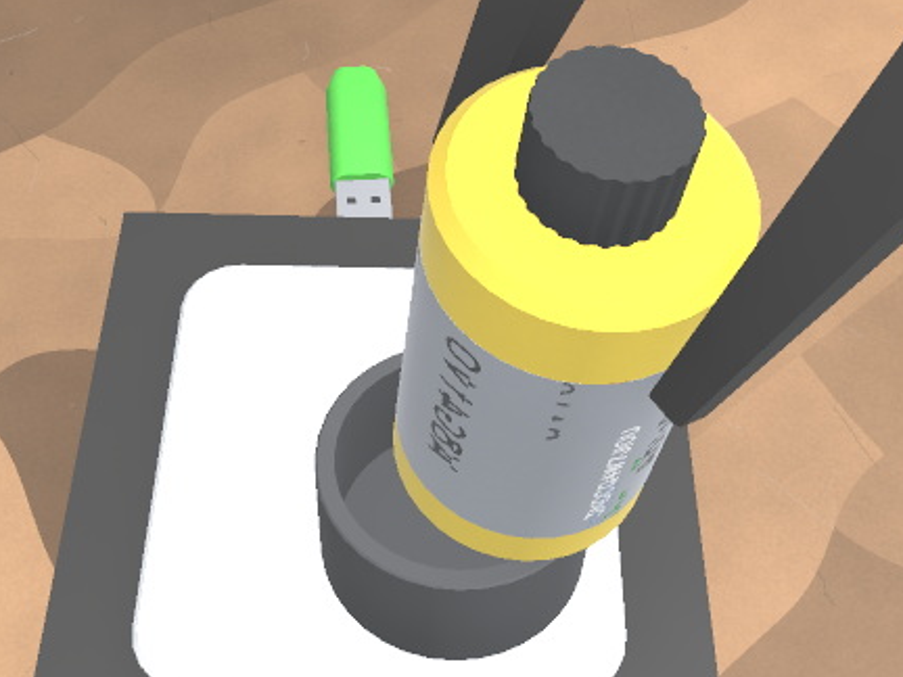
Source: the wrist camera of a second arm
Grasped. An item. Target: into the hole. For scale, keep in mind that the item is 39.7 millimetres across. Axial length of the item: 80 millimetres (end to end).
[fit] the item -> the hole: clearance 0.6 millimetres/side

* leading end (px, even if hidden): [518, 446]
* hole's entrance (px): [458, 457]
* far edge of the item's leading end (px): [528, 350]
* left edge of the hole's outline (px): [335, 444]
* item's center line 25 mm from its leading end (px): [542, 365]
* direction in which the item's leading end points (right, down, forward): [-0.10, 0.55, 0.83]
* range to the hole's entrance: 23.4 cm
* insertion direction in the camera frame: [-0.04, 0.62, 0.78]
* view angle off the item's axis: 29°
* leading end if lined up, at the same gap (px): [461, 421]
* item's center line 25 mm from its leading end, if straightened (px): [531, 352]
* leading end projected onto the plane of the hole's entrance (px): [514, 482]

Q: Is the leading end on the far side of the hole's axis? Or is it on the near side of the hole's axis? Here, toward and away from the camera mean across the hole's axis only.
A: near side

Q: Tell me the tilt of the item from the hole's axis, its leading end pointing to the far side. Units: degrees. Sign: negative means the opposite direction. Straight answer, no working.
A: +4

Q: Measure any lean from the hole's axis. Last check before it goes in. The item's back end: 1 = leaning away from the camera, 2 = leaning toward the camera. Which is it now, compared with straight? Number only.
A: 2

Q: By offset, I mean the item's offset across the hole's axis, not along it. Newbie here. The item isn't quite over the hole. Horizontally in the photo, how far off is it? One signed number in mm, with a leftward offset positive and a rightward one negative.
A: -9.4 mm
